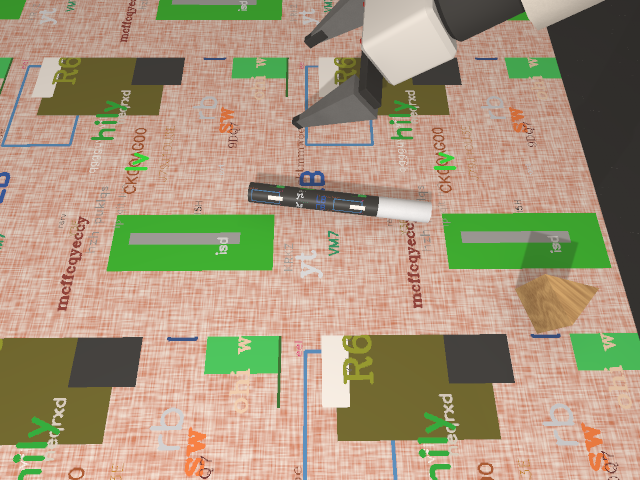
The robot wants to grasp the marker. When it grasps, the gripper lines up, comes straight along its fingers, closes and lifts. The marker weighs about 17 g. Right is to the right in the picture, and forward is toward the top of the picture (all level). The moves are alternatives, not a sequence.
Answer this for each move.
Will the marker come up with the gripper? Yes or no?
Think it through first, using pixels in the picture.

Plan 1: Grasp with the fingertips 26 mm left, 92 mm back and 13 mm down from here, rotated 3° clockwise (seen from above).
Open fingertips: (256, 235) and (276, 145)
Their height above the table: 16 mm
Way in: clear.
The fingers overlap it by 3 mm from their tips.
They meet a corner or a slope.
That's too steep for friction to hold.
Answer: No

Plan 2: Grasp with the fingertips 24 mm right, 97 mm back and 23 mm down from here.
Open fingertips: (327, 246) and (336, 157)
Their height above the table: 7 mm
Way in: clear.
The fingers overlap it by 18 mm from their tips.
Width at the pads: 15 mm
Once gripped, the pads press on it head-on.
Weight: about 17 g
Center of mass: (339, 202)
The pads can hold that.
Answer: Yes

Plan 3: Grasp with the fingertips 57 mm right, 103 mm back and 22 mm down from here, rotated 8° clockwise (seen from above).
Open fingertips: (364, 253) and (382, 165)
Their height above the table: 8 mm
Way in: clear.
The fingers overlap it by 16 mm from their tips.
Width at the pads: 16 mm
Once gripped, the pads press on it head-on.
Weight: about 17 g
Center of mass: (339, 202)
The pads can hold that.
Answer: Yes
